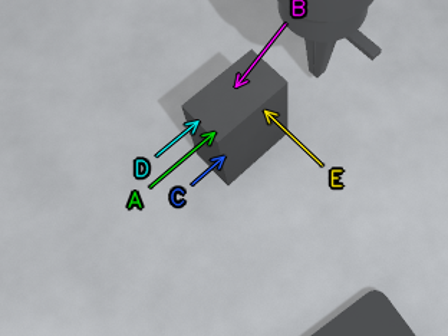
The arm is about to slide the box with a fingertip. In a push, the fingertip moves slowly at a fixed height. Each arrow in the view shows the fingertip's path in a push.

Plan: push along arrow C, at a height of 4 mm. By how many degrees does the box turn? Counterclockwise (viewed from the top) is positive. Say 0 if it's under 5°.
0
